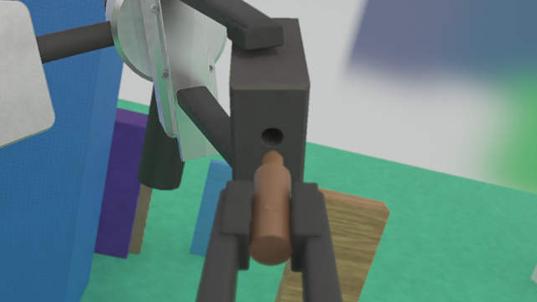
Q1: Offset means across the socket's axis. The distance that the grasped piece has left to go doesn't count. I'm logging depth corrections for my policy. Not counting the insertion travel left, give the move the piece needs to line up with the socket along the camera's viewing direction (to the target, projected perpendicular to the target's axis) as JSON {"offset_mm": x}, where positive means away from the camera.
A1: {"offset_mm": 1}
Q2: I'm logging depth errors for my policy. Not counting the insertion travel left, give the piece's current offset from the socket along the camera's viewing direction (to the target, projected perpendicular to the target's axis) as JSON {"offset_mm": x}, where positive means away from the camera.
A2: {"offset_mm": -1}
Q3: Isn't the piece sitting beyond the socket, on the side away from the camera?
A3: No
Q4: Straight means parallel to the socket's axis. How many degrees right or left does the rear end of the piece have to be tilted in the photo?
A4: 2.7° right.
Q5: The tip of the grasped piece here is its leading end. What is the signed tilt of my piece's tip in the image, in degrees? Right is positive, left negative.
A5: 2.7°
